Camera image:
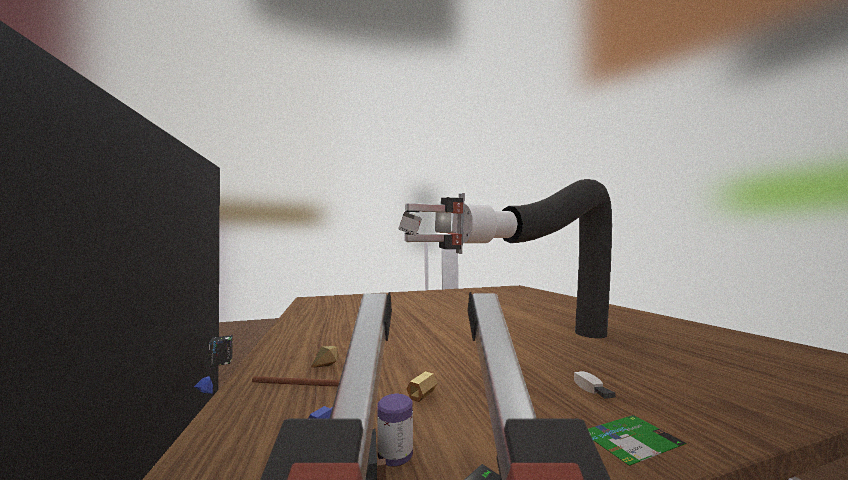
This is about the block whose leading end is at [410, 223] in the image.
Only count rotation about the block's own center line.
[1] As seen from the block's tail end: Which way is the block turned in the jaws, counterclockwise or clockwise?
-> Counterclockwise
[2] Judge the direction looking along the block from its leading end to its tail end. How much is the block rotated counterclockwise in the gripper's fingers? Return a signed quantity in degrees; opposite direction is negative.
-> -18
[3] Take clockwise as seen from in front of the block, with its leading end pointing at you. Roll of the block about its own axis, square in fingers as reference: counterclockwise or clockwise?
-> Clockwise
